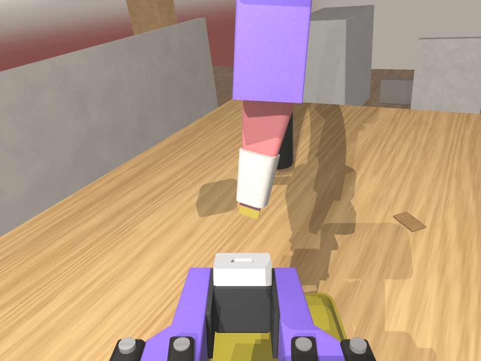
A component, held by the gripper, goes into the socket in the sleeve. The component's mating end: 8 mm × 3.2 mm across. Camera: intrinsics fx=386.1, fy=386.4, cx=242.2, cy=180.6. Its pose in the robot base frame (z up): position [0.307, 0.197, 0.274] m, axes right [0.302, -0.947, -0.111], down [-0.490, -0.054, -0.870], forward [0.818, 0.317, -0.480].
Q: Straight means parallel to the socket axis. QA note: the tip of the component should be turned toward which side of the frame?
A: Right
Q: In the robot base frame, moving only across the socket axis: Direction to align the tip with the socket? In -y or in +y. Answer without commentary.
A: +y
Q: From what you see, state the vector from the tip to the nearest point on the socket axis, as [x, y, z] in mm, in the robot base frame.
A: [-2.9, 1.7, 1.1]
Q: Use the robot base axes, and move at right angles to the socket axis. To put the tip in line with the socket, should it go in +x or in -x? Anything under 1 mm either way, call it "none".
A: -x
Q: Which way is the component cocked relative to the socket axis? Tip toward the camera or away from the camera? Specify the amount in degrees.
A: away, 9°
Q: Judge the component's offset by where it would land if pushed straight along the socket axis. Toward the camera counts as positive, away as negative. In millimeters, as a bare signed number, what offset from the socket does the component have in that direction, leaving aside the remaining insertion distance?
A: -2.5
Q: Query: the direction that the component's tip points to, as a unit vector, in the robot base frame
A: [-0.25, 0.18, -0.95]
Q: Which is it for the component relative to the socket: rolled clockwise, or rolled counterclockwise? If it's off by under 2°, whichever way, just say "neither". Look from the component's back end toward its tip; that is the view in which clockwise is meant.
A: clockwise
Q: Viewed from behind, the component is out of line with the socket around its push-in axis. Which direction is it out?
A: Clockwise
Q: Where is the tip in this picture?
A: (249, 215)
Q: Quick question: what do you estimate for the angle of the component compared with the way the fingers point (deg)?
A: 7°
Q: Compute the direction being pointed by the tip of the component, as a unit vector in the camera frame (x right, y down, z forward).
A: [-0.14, 0.94, 0.31]
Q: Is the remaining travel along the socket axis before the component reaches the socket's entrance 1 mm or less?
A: no
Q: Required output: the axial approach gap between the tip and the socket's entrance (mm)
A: 15.9 mm
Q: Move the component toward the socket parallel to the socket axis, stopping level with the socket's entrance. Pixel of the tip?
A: (249, 257)
